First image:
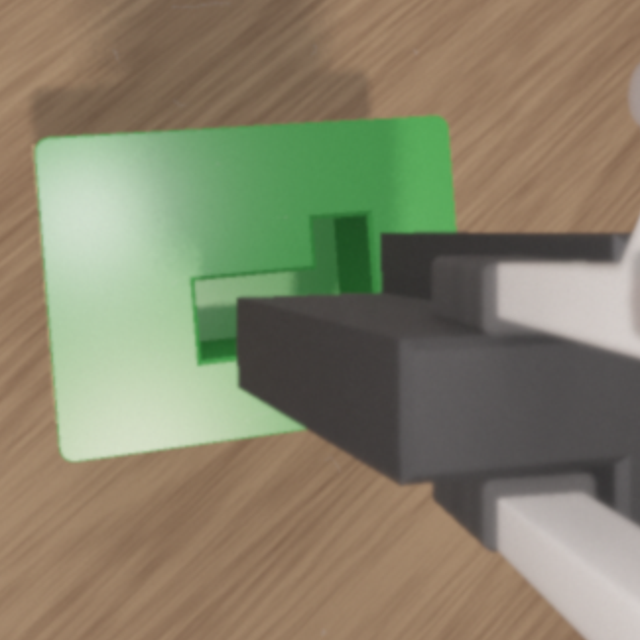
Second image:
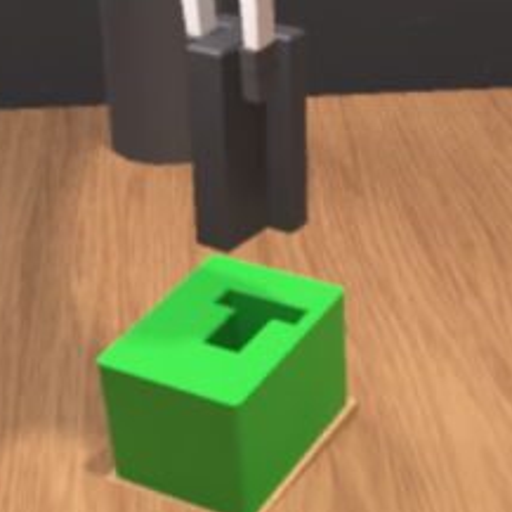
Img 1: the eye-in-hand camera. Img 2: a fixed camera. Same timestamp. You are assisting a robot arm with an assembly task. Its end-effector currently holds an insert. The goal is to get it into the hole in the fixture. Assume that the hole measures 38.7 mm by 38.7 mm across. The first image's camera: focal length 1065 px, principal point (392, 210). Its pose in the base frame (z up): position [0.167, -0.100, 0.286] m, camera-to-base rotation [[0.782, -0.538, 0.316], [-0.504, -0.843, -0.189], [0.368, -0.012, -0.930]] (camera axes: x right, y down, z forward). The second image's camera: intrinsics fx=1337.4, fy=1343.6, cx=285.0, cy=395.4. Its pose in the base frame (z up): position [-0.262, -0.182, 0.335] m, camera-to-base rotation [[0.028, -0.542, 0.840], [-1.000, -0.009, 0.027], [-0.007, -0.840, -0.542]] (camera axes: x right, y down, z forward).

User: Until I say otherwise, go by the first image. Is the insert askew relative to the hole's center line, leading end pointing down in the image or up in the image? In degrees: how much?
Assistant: 1° down

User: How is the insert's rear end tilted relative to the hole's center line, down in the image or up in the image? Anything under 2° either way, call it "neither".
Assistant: neither

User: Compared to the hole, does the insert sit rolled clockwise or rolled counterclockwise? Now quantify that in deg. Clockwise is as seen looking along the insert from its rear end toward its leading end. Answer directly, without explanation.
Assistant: 5° clockwise

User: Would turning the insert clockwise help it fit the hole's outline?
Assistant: No.

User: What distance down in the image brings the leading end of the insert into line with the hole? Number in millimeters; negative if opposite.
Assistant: -1

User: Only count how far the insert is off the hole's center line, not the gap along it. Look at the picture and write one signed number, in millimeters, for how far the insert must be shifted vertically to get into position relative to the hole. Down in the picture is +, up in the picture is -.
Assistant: -1 mm

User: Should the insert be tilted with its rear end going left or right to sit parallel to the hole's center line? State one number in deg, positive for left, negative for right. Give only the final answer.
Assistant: +5
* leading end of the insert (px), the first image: (338, 336)
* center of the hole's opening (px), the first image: (288, 311)
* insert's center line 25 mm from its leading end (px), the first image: (388, 351)
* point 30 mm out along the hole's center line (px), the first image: (318, 325)
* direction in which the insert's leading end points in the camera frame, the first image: [-0.36, 0.02, 0.93]
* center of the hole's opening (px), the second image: (245, 321)
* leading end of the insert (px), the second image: (241, 232)
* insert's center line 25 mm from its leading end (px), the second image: (239, 172)
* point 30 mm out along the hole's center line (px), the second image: (239, 258)
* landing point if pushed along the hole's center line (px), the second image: (248, 321)
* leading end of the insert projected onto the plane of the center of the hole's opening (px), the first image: (293, 315)

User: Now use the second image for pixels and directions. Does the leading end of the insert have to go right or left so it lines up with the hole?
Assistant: left

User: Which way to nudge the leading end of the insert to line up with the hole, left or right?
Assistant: left
